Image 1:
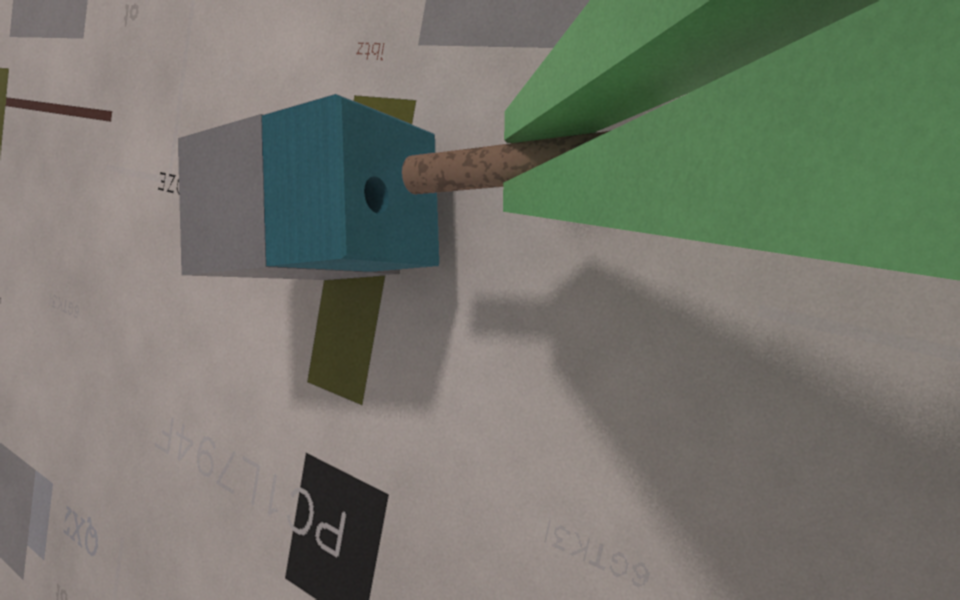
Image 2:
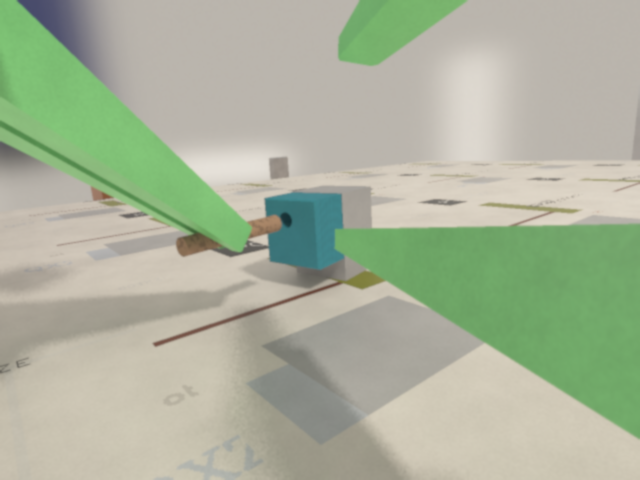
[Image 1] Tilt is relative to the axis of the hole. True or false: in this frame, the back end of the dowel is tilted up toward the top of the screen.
False
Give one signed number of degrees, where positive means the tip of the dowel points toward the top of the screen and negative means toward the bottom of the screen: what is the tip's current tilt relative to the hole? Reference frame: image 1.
3
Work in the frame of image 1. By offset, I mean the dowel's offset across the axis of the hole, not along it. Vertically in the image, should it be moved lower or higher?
Lower
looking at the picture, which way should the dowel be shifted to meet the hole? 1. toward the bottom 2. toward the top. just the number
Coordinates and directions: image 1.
1
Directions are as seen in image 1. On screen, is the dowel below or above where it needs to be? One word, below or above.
above
